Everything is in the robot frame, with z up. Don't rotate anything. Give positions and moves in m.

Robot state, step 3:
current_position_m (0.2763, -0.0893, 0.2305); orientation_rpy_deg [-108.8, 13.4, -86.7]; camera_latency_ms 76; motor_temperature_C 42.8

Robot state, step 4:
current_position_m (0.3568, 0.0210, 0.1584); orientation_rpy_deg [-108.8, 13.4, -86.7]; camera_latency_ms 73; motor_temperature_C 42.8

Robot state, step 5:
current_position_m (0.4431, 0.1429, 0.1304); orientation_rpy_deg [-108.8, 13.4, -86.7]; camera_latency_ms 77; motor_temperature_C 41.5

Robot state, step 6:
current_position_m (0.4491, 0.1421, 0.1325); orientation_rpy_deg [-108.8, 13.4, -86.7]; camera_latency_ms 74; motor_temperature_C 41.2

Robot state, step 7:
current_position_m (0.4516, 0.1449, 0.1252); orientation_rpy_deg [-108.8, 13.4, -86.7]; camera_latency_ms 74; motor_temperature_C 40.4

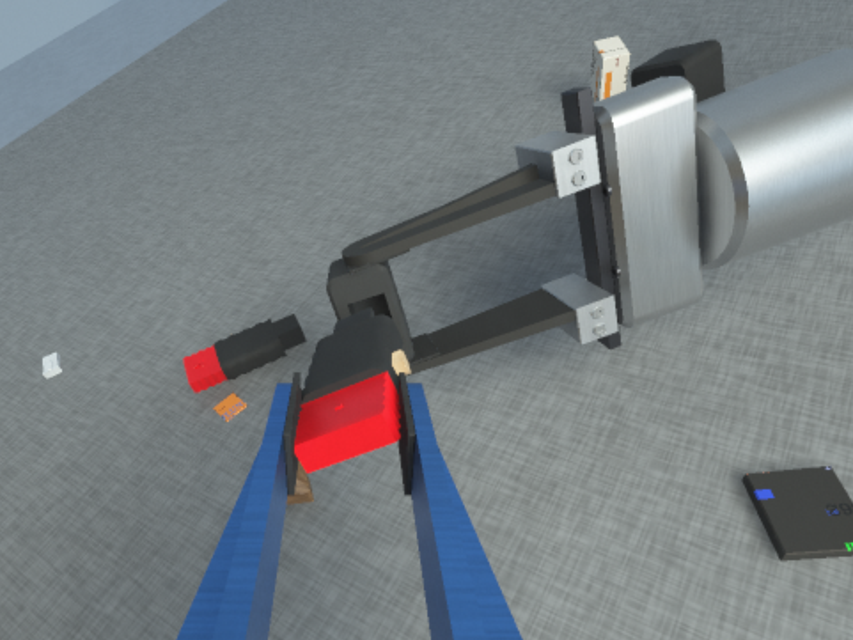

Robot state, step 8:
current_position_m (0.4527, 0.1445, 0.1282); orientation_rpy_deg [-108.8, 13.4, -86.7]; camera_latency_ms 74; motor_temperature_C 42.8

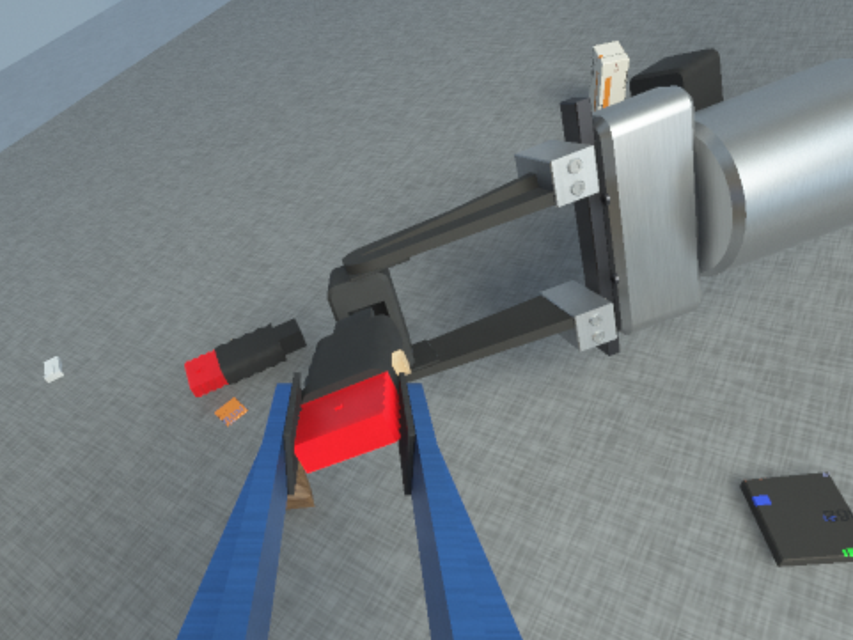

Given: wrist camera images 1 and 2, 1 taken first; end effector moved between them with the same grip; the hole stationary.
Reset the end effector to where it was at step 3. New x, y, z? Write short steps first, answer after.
Now at (0.4527, 0.1445, 0.1282)
Move by (-0.1764, -0.2338, 0.1023)
x: 0.4527 - 0.1764 = 0.2763
y: 0.1445 - 0.2338 = -0.0893
z: 0.1282 + 0.1023 = 0.2305
Final answer: (0.2763, -0.0893, 0.2305)
